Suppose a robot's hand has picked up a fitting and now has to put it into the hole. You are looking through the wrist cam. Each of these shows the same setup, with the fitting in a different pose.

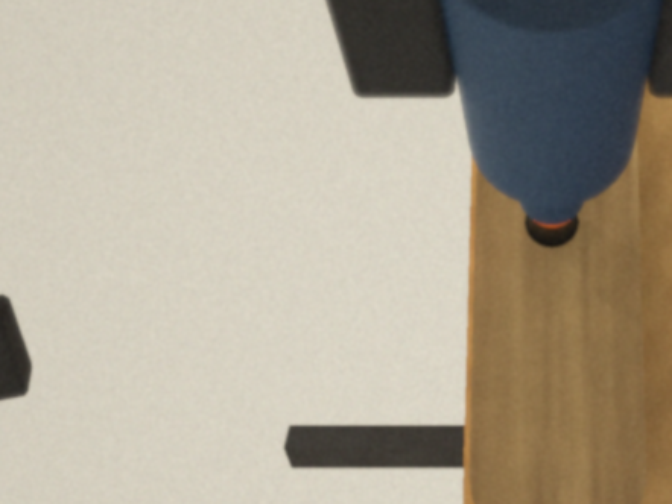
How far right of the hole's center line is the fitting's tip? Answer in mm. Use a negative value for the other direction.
0
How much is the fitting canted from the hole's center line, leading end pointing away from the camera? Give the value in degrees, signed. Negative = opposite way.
0

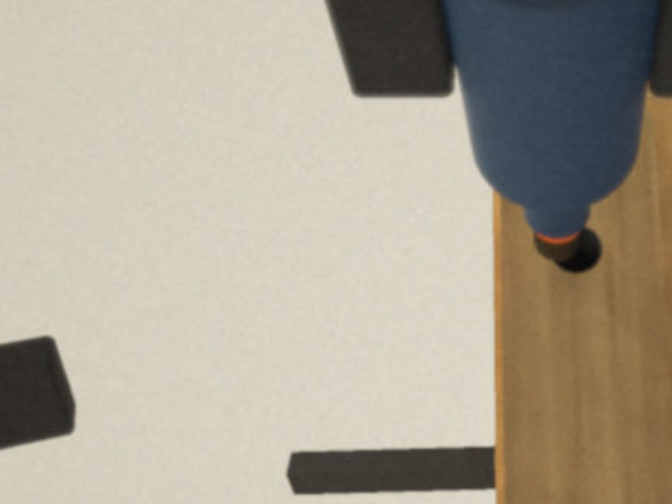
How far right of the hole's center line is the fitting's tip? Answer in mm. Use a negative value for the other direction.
-3
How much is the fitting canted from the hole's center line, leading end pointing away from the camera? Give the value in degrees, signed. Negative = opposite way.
-3
